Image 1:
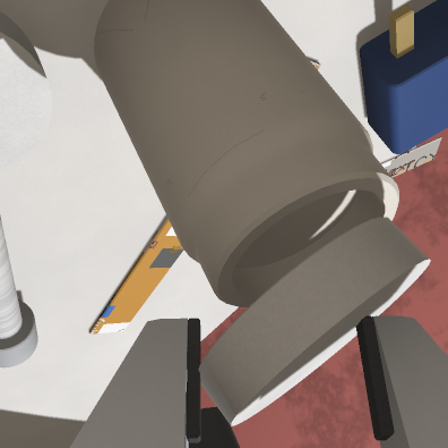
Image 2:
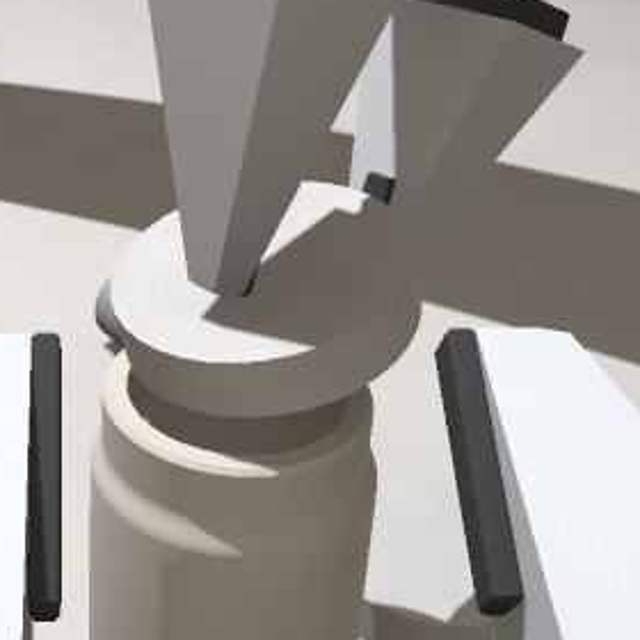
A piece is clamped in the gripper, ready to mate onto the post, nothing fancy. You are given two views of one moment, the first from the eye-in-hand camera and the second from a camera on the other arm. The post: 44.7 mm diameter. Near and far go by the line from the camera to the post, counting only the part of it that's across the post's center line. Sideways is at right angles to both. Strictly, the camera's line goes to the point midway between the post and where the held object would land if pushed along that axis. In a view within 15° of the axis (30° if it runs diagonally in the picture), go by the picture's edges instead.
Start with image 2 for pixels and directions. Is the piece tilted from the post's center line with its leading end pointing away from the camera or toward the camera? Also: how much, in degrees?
7 degrees away

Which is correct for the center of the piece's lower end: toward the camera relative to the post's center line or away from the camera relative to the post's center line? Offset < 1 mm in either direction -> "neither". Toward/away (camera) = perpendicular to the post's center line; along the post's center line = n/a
Away

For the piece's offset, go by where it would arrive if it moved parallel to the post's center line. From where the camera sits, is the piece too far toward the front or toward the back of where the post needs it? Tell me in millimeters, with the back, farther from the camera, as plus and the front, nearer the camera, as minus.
+7.2 mm

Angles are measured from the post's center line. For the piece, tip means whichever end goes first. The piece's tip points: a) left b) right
b

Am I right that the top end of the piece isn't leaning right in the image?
Yes
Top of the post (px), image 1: (309,250)
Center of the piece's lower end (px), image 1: (294,302)
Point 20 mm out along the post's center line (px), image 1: (358,329)
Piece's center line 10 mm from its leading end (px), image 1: (327,341)
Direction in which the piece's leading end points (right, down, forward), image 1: [-0.60, -0.72, 0.35]
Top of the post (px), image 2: (237,386)
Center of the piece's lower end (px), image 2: (269,316)
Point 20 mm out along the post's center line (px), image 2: (243,281)
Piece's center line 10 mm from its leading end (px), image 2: (259,268)
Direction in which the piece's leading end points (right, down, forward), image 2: [0.23, 0.85, 0.48]
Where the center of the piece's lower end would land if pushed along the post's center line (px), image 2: (266,364)
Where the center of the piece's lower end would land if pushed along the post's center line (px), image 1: (273,265)
